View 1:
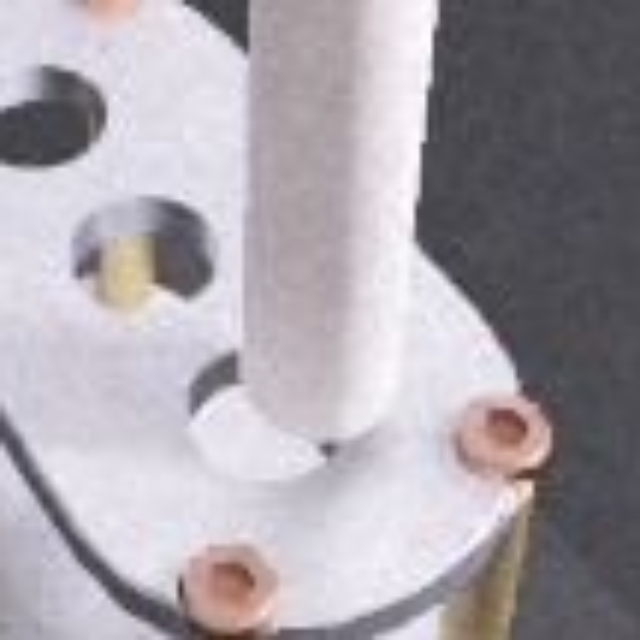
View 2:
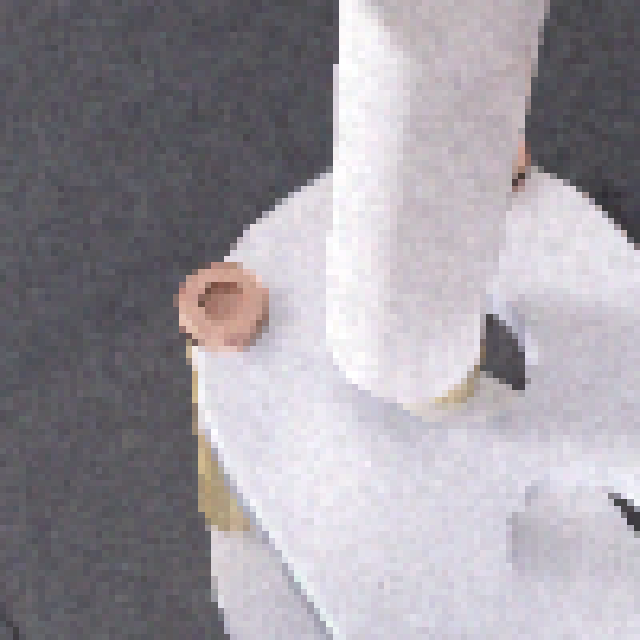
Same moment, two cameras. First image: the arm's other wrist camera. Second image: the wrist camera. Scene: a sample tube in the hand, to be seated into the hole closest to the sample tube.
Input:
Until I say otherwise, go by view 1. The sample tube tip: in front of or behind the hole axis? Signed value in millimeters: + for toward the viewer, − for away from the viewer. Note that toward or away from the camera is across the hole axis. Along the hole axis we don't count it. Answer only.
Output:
-0.4

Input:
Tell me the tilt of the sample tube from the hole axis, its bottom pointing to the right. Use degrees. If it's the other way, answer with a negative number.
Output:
0

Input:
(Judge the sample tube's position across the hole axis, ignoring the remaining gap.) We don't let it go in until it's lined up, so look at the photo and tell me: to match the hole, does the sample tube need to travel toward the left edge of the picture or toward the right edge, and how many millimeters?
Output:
Toward the left edge, 3.4 mm

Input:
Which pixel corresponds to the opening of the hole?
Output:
[265, 411]

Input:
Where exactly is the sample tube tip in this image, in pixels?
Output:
[318, 384]

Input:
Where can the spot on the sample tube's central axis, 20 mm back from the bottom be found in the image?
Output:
[331, 179]

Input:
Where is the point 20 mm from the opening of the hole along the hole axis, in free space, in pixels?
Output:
[271, 213]

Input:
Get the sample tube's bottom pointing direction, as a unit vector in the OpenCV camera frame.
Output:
[0.00, 0.74, 0.68]

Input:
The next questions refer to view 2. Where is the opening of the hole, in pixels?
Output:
[453, 349]

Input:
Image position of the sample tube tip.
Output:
[404, 335]

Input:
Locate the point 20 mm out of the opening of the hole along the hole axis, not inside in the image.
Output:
[476, 214]

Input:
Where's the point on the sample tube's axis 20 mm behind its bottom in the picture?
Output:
[420, 197]

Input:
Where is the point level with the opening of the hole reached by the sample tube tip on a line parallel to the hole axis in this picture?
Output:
[402, 352]

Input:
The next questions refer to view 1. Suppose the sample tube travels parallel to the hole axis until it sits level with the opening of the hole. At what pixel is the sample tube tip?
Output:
[316, 408]

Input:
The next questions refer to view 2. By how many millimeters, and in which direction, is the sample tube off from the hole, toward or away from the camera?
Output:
0.7 mm toward the camera

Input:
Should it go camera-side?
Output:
No.
